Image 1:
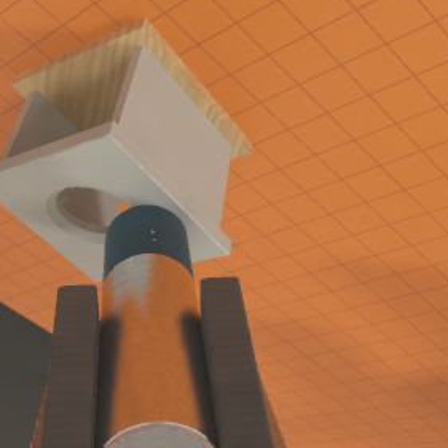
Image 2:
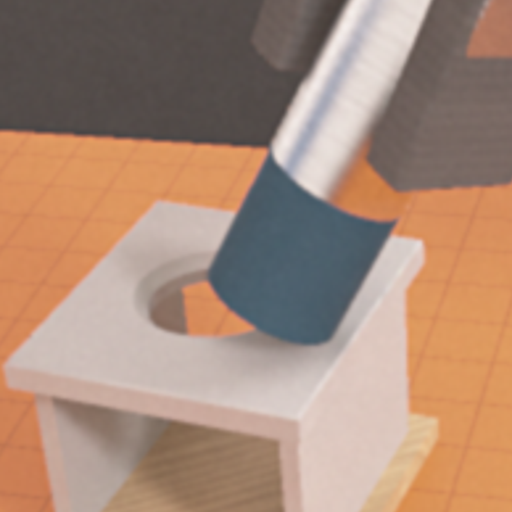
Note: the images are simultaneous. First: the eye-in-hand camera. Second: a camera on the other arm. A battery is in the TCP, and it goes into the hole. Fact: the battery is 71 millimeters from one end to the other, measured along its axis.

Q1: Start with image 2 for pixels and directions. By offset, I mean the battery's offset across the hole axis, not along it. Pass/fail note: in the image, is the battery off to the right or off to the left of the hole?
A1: Off to the right
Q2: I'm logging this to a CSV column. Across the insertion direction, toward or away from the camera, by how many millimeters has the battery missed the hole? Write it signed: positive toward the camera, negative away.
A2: 13
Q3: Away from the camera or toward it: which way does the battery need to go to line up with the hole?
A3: away
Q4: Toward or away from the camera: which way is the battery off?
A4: Toward the camera
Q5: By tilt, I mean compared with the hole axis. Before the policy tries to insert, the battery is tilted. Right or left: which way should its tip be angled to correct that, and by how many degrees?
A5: Right, 30 degrees
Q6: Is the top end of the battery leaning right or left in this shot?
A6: Right.
